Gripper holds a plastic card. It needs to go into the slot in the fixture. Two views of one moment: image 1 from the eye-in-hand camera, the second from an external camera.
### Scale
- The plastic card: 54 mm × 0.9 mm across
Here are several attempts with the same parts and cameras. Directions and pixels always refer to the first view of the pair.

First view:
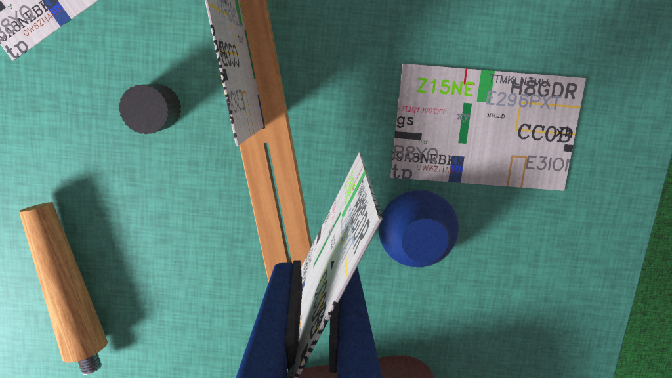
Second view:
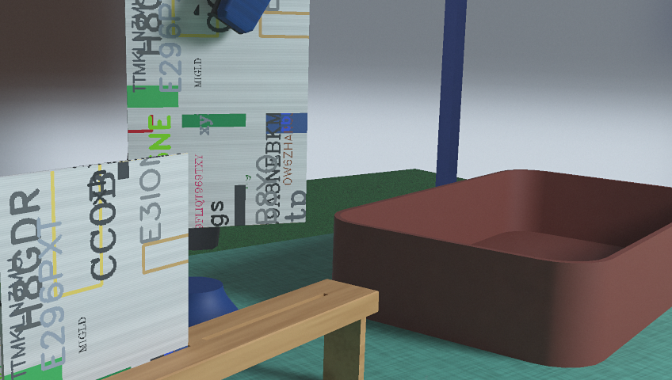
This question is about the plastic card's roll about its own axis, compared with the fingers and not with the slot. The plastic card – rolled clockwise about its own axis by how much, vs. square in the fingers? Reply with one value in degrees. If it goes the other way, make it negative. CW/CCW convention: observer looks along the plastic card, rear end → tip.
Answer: +25

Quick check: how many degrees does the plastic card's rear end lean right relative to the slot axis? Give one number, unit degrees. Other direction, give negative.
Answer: -1
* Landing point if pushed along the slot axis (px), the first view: (328, 201)

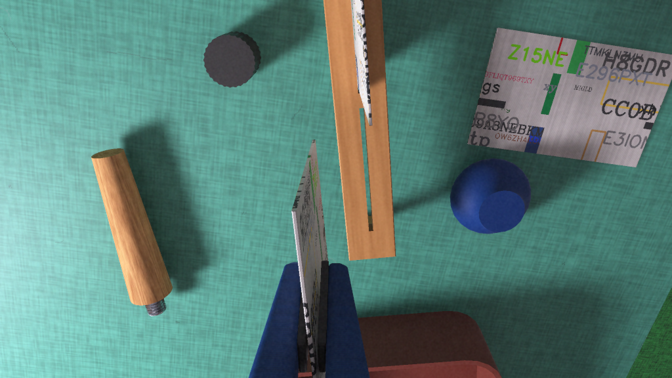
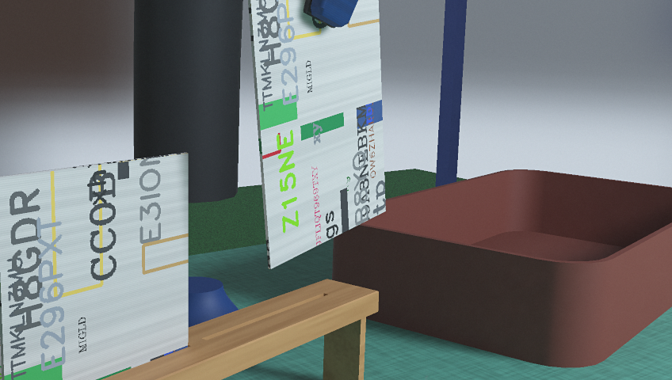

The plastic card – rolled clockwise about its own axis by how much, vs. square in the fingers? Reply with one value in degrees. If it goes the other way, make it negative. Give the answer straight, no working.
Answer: -6

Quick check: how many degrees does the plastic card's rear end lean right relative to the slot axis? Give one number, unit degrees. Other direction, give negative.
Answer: 0
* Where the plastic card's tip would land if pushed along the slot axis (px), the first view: (322, 185)

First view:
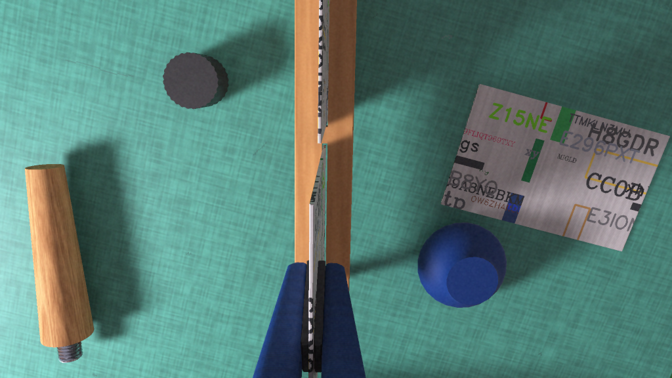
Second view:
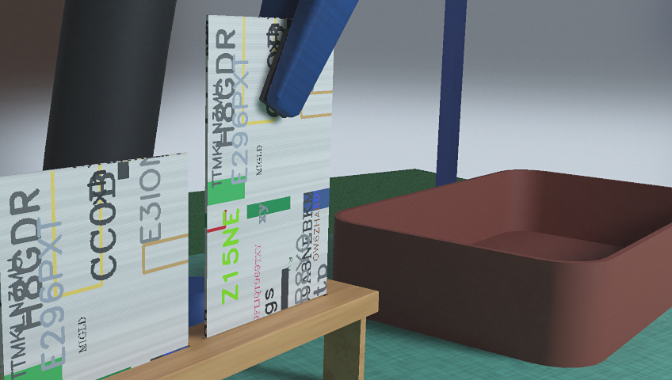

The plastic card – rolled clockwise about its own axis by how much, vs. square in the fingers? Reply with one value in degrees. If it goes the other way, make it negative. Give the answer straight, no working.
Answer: 0

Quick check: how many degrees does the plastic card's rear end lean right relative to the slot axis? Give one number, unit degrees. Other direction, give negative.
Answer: 0
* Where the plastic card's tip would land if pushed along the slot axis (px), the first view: (323, 216)

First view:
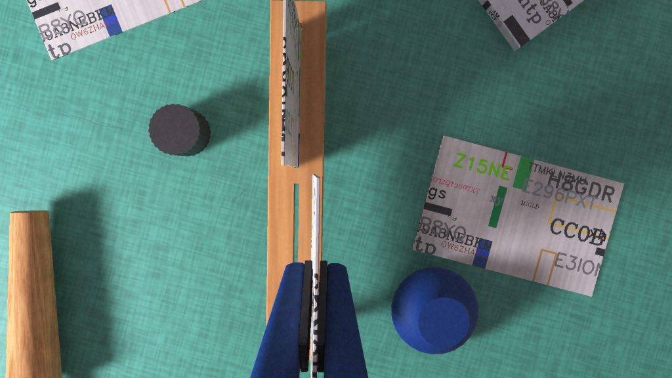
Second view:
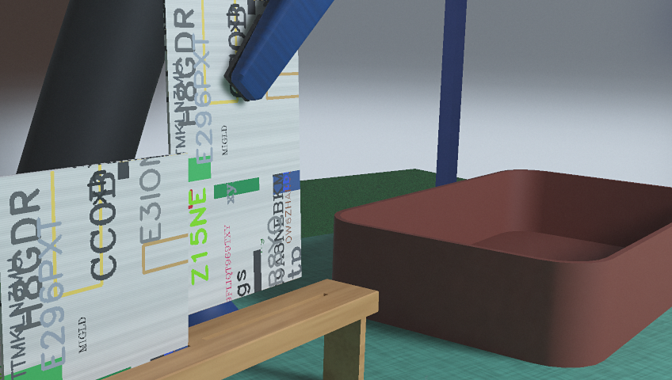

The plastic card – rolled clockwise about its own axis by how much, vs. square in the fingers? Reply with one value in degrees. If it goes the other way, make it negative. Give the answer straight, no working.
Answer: 0

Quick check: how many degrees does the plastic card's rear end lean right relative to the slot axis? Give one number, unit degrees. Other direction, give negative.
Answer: +3
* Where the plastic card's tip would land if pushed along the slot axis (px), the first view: (313, 243)

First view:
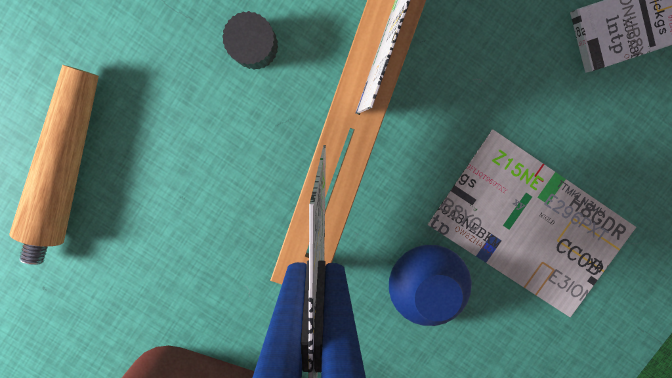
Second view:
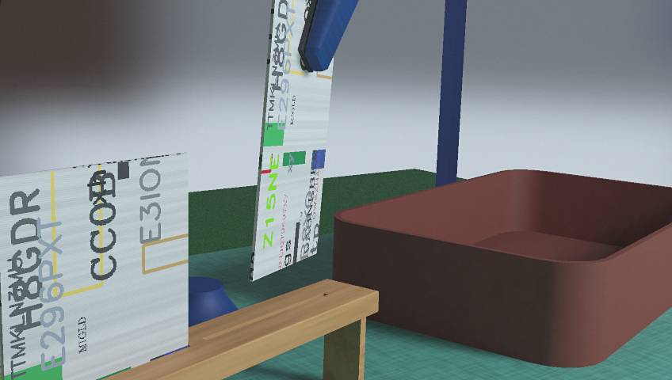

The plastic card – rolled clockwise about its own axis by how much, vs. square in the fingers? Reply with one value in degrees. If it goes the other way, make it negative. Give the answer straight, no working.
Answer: 0

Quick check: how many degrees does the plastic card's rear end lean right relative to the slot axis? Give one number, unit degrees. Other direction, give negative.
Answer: -2
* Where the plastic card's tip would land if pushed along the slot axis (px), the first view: (323, 210)

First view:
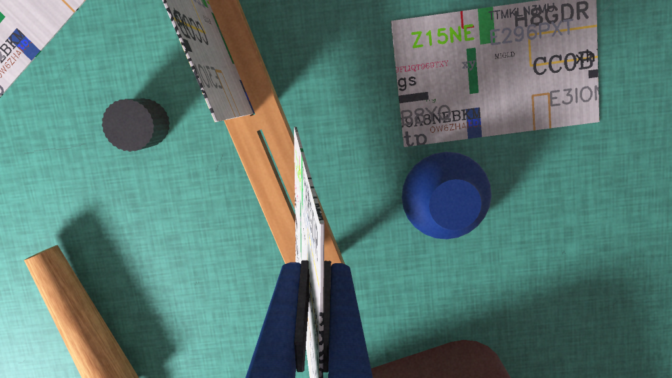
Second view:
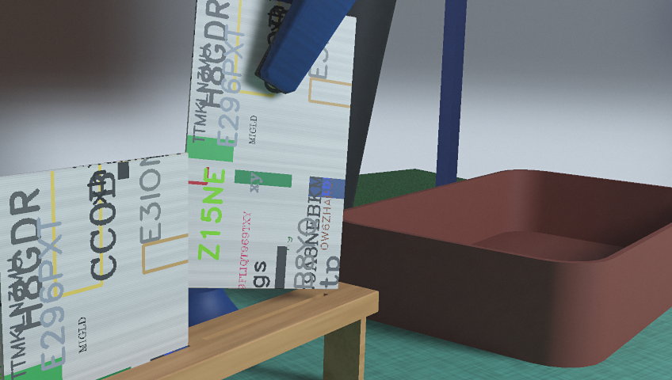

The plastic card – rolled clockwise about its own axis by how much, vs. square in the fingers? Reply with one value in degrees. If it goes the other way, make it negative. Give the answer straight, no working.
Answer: 0

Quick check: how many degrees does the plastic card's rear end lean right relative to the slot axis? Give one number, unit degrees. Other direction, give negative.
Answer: +9
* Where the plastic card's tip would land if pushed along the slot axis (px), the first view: (297, 194)
